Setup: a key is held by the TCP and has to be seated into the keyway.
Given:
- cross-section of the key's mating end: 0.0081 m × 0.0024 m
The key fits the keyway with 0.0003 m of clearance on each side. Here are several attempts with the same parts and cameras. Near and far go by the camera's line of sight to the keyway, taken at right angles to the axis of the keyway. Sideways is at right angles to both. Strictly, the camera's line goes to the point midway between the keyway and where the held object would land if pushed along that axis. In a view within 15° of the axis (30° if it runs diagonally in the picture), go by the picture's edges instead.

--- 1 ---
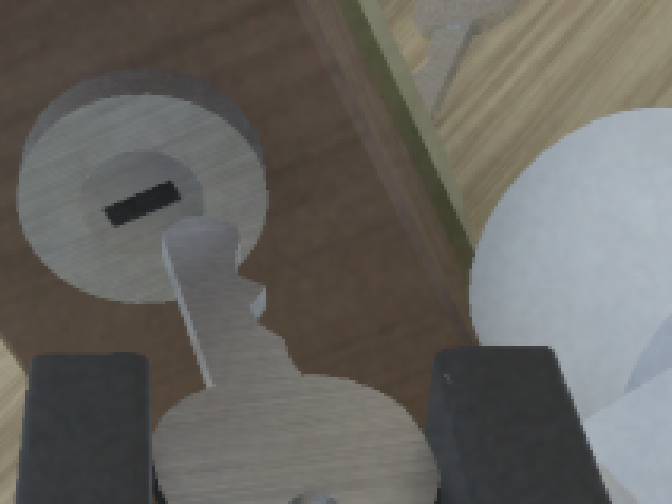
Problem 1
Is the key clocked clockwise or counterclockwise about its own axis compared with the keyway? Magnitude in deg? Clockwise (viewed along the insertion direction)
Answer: clockwise, 26°
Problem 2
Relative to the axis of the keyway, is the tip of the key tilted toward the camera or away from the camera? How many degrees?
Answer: away, 5°
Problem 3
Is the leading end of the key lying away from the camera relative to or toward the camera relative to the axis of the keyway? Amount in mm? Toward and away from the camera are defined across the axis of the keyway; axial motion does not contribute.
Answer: toward, 4.6 mm
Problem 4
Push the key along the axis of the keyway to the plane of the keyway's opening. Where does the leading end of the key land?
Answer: [192, 168]
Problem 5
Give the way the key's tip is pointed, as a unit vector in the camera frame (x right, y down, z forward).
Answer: [-0.16, -0.46, 0.87]

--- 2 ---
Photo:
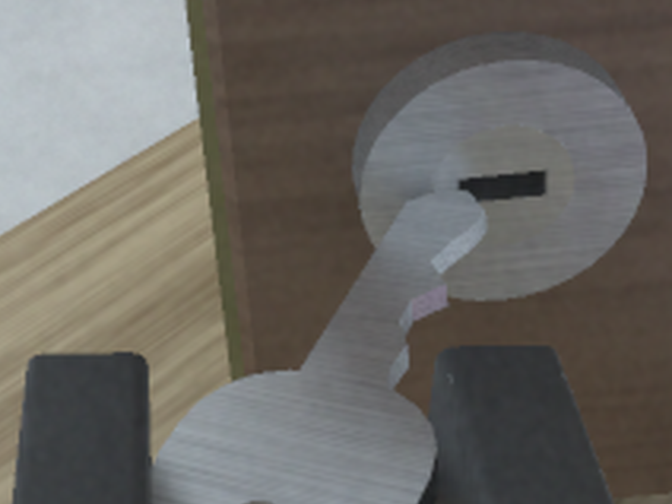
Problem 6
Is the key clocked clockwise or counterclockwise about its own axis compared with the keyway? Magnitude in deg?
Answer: counterclockwise, 4°
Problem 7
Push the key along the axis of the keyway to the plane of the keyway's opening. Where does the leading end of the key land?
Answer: [455, 196]
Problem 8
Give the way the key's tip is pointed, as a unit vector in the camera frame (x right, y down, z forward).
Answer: [0.47, -0.54, 0.70]

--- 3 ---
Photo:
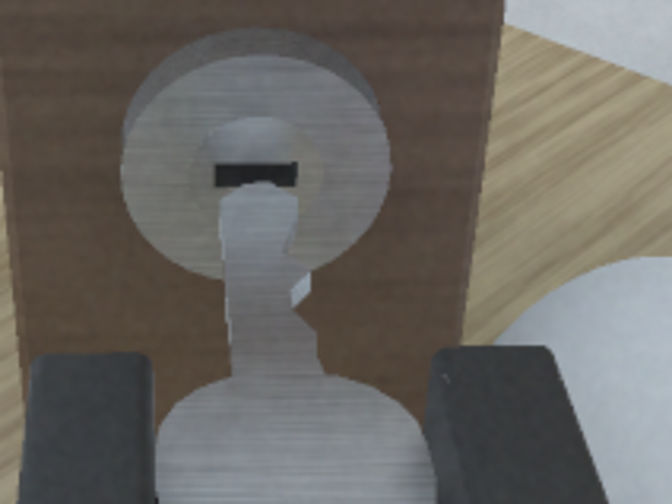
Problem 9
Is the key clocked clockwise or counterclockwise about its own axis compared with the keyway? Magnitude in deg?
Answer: 0°
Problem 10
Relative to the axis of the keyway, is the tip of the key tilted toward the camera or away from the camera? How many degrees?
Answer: 0°
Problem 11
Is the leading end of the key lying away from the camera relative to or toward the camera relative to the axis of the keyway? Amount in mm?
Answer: 0.0 mm
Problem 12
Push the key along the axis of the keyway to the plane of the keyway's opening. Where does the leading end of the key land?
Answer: [255, 175]
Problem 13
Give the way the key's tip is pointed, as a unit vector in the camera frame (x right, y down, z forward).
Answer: [0.00, -0.56, 0.83]

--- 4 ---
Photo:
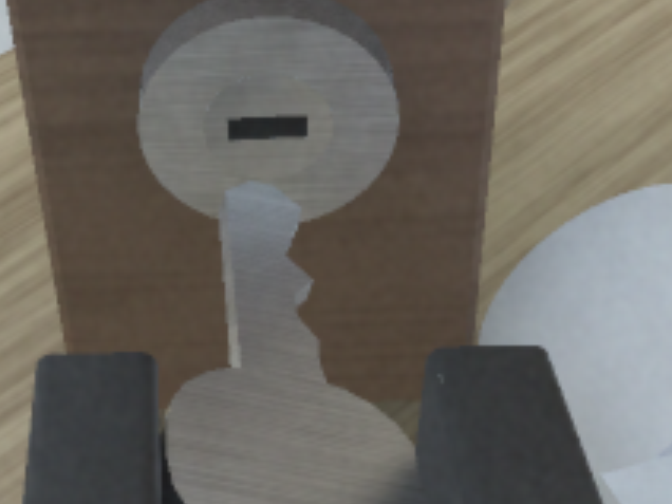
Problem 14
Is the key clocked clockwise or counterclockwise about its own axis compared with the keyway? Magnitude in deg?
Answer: clockwise, 19°
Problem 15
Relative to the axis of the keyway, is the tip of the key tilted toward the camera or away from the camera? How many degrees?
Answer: away, 6°
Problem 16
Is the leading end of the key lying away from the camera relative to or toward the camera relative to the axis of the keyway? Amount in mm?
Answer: 0.0 mm
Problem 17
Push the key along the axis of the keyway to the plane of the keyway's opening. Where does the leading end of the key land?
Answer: [255, 128]
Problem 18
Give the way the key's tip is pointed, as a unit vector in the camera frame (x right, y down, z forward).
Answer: [0.00, -0.56, 0.83]

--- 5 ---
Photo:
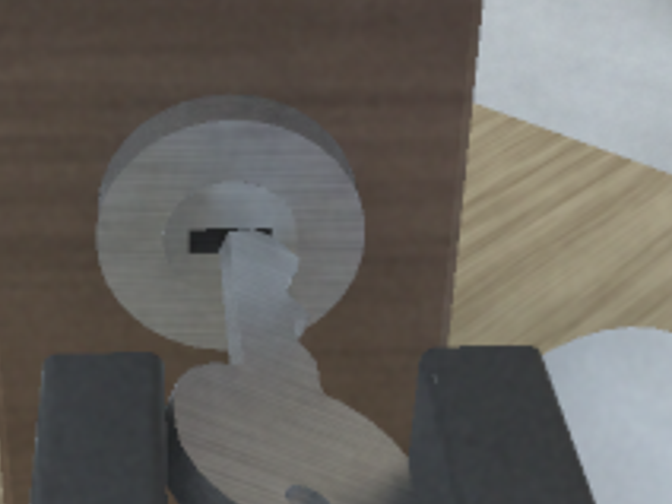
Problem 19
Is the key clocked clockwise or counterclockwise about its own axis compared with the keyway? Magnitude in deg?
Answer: clockwise, 24°
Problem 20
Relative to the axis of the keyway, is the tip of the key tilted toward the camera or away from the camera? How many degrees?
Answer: away, 5°
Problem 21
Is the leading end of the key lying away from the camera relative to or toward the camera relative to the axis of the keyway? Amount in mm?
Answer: away, 0.4 mm
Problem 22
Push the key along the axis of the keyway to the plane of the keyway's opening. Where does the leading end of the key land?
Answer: [257, 240]
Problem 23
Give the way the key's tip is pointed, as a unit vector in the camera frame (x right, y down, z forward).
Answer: [0.00, -0.41, 0.91]

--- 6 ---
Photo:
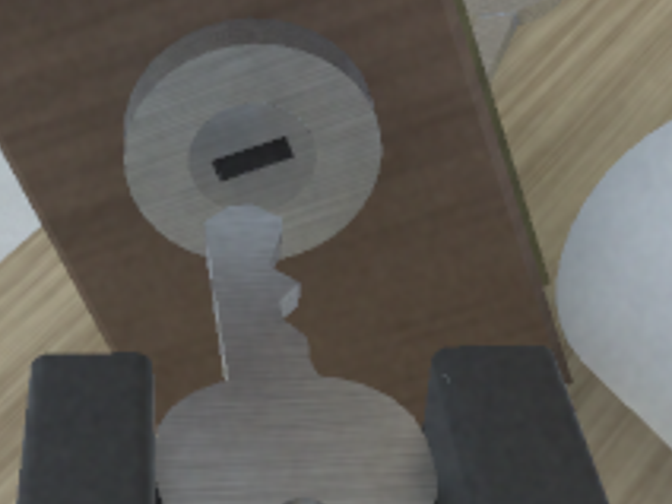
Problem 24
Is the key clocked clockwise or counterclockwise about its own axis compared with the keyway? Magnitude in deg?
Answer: clockwise, 21°
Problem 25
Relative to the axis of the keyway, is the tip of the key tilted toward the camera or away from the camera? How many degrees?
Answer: away, 4°
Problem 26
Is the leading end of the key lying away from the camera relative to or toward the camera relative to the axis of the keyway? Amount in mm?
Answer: away, 0.2 mm
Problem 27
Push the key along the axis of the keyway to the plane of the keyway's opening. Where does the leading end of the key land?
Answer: [236, 162]
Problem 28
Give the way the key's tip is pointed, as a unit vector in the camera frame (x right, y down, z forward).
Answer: [-0.04, -0.49, 0.87]

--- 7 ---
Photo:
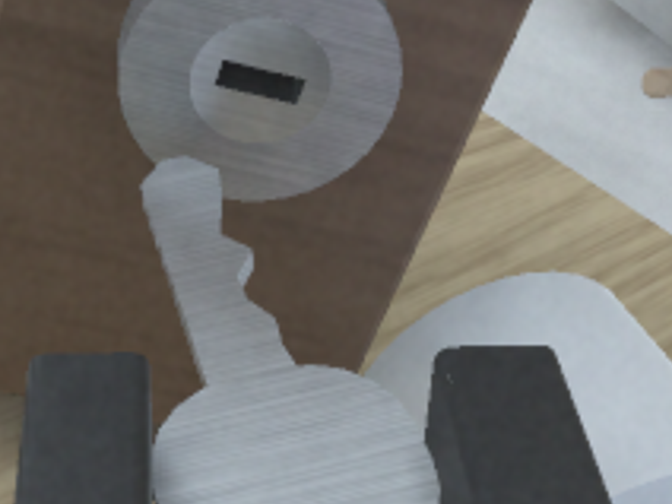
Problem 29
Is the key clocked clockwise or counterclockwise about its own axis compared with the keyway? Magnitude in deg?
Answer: counterclockwise, 22°
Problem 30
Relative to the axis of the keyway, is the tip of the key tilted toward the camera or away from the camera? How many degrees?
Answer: toward, 8°
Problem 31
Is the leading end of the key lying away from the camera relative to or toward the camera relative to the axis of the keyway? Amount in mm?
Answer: away, 6.5 mm
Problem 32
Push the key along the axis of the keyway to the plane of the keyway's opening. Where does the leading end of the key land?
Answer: [173, 149]
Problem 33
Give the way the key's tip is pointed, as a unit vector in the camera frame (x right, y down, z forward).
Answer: [-0.21, -0.63, 0.75]

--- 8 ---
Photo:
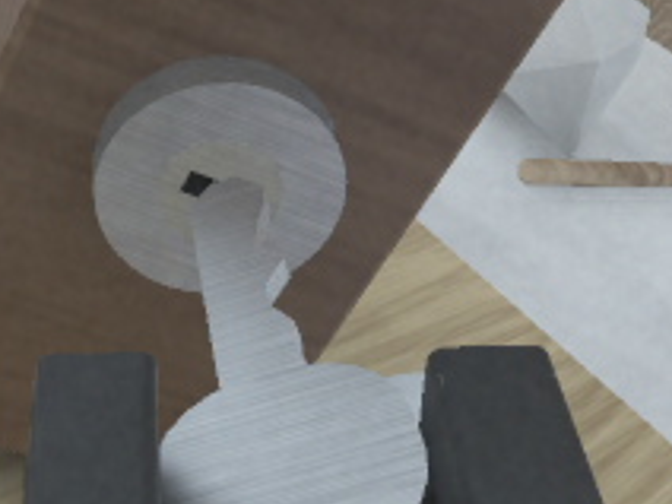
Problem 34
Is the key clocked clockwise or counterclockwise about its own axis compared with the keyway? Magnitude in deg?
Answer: counterclockwise, 43°
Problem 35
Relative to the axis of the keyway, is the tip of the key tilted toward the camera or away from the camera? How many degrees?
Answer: toward, 1°
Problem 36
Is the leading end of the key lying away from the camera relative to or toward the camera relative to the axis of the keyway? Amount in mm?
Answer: toward, 7.6 mm
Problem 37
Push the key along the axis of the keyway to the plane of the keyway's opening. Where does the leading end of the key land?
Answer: [218, 135]
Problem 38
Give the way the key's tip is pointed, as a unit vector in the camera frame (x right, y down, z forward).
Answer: [-0.08, -0.57, 0.82]
